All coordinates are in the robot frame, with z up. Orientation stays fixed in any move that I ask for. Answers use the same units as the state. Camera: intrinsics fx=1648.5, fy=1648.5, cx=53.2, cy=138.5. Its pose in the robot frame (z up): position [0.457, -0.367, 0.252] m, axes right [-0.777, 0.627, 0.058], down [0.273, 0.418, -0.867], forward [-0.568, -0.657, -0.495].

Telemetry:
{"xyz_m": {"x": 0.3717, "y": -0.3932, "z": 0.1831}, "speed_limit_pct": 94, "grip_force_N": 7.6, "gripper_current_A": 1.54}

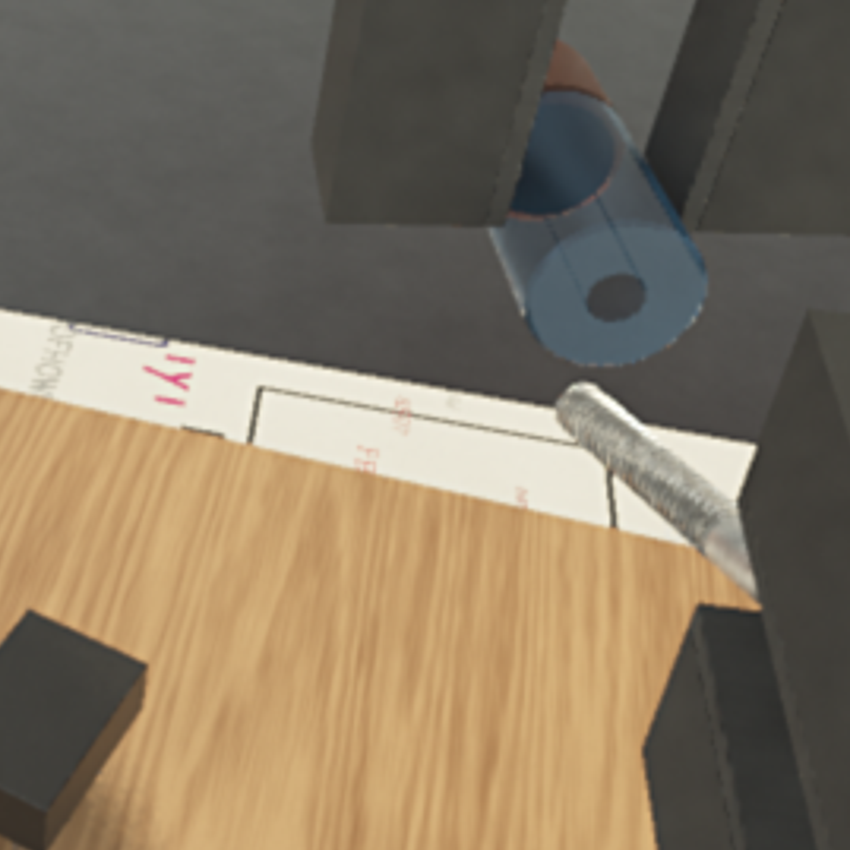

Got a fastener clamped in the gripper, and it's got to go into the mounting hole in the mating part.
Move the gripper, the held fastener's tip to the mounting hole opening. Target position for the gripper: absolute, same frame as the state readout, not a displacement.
{"x": 0.3576, "y": -0.3995, "z": 0.1834}
